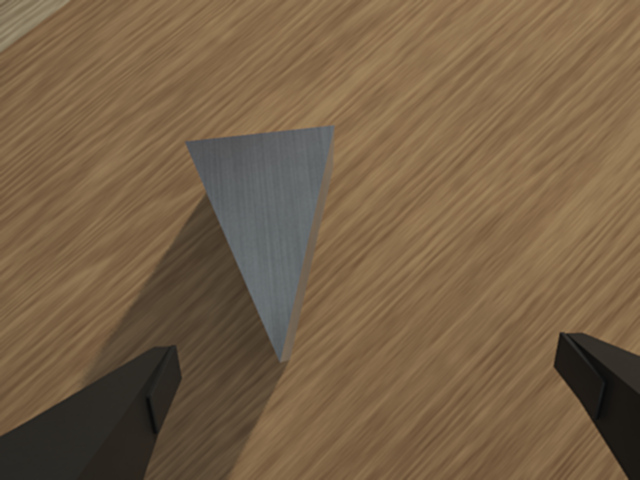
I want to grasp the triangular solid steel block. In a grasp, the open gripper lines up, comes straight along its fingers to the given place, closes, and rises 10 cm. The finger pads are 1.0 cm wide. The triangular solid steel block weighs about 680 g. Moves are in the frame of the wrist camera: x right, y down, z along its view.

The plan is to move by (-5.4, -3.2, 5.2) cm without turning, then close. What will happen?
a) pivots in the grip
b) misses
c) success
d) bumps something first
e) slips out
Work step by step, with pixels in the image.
Open fingertips: (75, 235) and (333, 226)
Their height above the table: 3.0 cm
Way in: clear.
The fingers overlap it by 1.7 cm from their tips.
Width at the pads: 3.3 cm
Once gripped, the pads press on it about 20° from head-on.
Weight: about 680 g
Center of mass: (272, 220)
The pads can hold that.
Answer: c
